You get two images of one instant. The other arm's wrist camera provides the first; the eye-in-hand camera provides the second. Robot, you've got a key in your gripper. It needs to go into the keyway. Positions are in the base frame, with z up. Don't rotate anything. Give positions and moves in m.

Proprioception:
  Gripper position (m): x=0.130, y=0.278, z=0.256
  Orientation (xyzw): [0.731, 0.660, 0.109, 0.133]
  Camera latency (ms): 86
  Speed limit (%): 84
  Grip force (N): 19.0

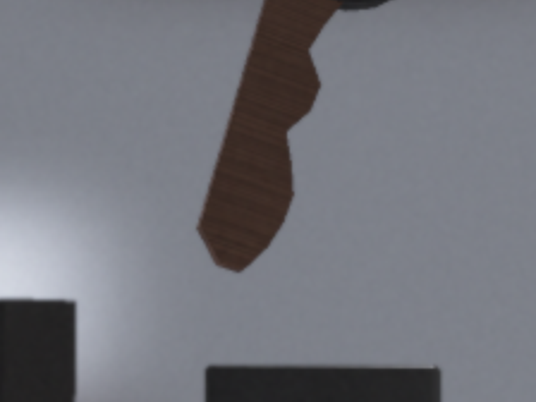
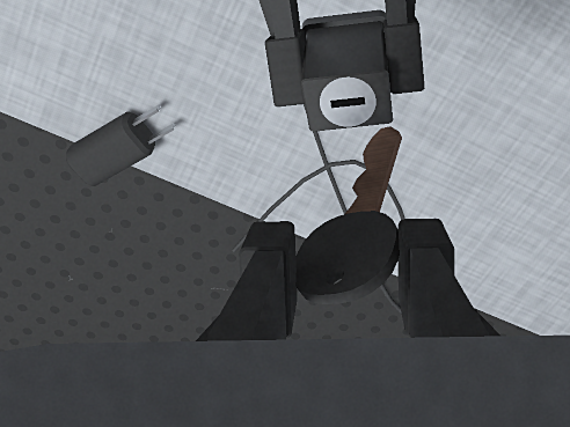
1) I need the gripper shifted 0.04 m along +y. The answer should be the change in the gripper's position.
x=0.000, y=0.040, z=0.000
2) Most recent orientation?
[0.731, 0.660, 0.109, 0.133]
